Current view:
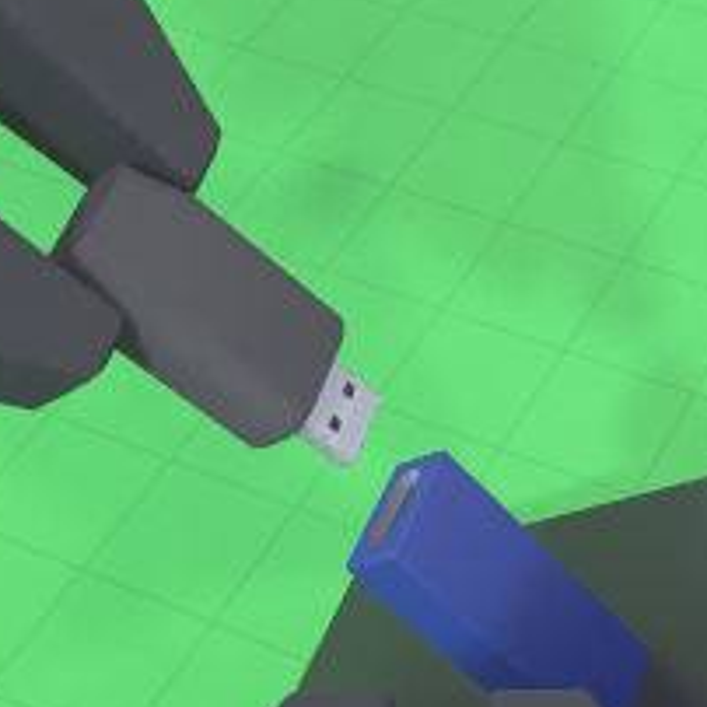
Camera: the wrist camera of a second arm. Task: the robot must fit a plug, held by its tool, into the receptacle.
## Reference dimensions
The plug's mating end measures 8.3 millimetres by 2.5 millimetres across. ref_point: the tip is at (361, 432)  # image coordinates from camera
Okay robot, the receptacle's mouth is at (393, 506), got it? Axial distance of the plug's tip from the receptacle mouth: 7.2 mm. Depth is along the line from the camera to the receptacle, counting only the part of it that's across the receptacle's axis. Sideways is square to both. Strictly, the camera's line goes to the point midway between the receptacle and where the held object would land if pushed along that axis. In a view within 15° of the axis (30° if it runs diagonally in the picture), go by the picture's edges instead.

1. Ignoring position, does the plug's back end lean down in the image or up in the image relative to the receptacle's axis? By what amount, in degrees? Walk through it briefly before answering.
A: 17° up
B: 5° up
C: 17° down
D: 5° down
Tip at (361, 432)
20 mm back along its center line: (177, 289)
If it were straight, that would be at (191, 270)
The difference has a component of 23.6 px down in the image
At about 12.47 px/mm, that's 23.6 / 12.47 = 1.9 mm
Its back end leans asin(1.9 / 20) = 5° that way, so its tip points up in the image
So: D
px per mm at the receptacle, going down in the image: 11.1
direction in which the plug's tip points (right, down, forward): [0.64, 0.51, 0.58]
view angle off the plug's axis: 66°
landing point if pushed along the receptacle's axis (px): (417, 484)
